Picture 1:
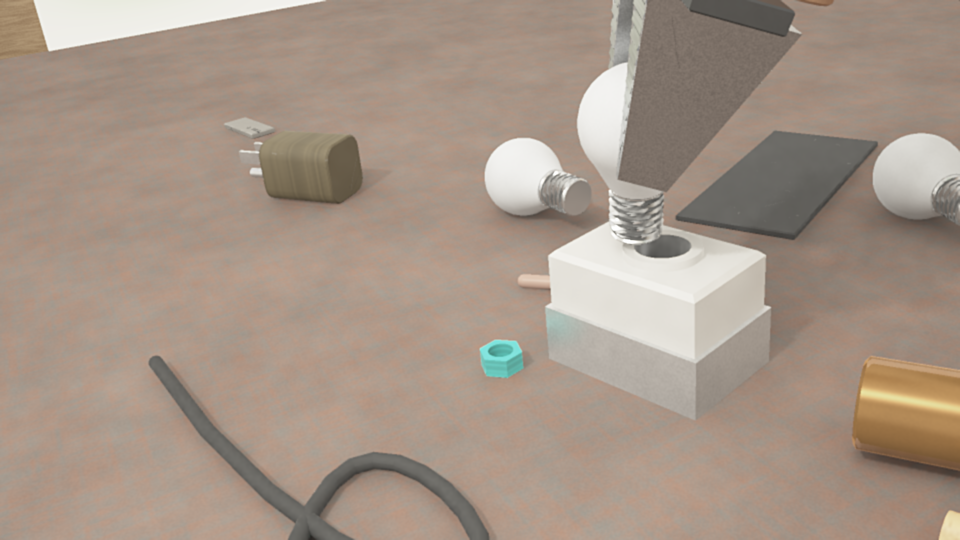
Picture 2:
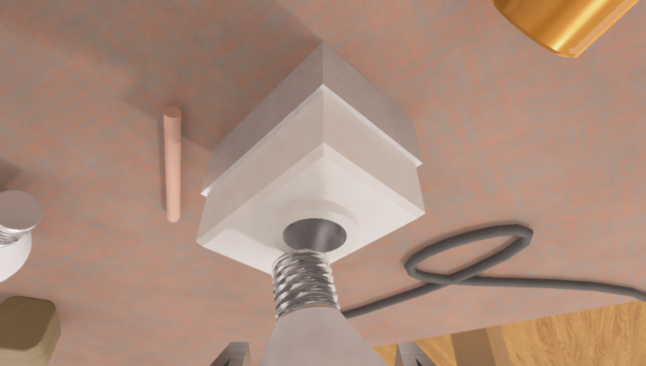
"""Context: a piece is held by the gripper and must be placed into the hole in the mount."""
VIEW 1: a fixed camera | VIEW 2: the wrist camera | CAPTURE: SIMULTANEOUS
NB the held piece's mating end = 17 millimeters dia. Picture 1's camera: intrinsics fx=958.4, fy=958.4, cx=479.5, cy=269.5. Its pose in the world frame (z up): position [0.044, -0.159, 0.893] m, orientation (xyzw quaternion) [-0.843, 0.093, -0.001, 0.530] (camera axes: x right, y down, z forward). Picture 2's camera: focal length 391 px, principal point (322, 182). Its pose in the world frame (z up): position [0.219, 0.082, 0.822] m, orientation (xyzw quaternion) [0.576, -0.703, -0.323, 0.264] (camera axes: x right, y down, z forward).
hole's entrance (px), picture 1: (662, 246)
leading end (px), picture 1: (635, 230)
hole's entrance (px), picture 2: (314, 236)
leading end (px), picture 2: (300, 264)
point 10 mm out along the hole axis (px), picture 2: (314, 269)
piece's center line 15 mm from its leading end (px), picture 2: (308, 314)
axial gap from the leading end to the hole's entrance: 0.004 m
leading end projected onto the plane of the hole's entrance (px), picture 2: (301, 251)
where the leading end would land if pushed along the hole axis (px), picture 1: (636, 242)
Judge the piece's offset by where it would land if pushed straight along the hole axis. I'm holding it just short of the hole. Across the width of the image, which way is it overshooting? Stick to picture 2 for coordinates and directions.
To the left.
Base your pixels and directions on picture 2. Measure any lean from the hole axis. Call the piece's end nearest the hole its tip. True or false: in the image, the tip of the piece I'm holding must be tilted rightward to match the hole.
True
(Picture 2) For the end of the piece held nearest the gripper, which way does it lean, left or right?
right
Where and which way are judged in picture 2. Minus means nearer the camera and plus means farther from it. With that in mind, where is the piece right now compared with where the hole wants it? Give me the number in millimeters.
+8 mm
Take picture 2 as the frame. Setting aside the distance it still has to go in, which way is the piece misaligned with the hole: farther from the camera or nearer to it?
Farther
